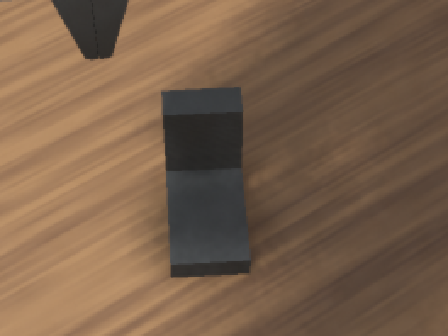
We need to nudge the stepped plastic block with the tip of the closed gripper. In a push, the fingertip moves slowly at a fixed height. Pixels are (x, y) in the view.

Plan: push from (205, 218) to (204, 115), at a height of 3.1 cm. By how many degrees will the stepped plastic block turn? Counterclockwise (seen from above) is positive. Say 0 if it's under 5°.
0
